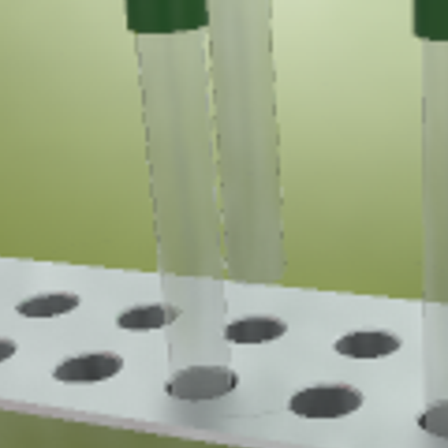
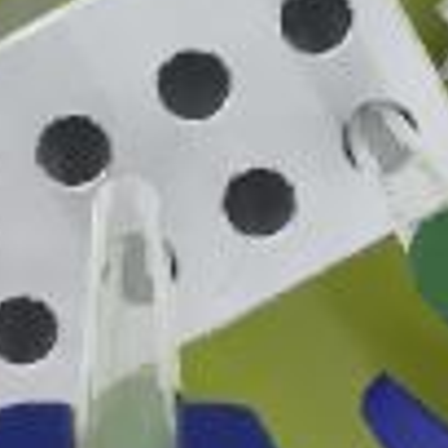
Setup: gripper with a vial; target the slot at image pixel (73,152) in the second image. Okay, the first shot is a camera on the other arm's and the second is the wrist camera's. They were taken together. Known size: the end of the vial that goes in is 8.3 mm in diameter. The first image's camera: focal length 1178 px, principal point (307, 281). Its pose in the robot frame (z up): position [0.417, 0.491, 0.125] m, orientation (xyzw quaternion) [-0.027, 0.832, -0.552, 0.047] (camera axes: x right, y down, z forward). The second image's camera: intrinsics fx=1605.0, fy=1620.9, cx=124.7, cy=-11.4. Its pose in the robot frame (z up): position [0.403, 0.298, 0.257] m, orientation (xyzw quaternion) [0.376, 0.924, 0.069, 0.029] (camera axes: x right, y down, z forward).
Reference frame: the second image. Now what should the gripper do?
Move the vial 7.0 mm to the left and 3.8 mm toward the top of the picture. Then slide it straight in.
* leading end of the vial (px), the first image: (256, 275)
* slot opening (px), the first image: (253, 328)
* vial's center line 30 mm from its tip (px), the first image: (242, 66)
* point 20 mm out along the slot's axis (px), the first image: (244, 204)
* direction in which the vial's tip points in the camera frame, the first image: [0.05, 0.92, 0.39]
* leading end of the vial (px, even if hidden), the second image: (126, 205)
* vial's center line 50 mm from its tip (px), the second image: (126, 354)
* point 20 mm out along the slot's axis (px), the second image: (68, 193)
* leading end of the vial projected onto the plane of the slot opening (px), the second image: (126, 180)
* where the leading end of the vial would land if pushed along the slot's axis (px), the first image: (261, 350)
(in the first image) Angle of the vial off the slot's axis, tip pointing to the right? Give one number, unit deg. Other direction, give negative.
0
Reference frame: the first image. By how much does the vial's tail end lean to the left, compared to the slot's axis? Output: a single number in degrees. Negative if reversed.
0
